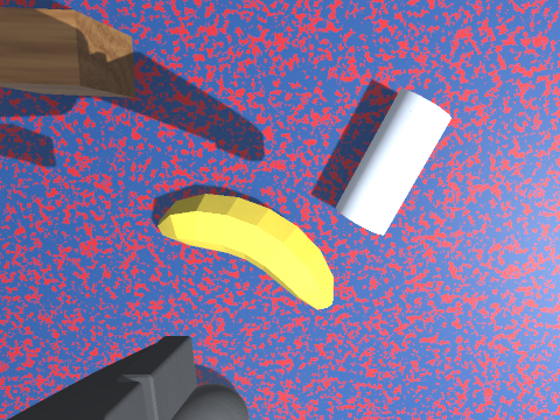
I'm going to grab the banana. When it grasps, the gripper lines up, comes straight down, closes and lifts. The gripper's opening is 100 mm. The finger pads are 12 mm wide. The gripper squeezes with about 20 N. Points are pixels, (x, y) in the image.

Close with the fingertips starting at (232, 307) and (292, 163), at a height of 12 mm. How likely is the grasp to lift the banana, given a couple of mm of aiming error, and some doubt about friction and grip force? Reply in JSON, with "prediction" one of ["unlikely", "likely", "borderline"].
{"prediction": "likely"}
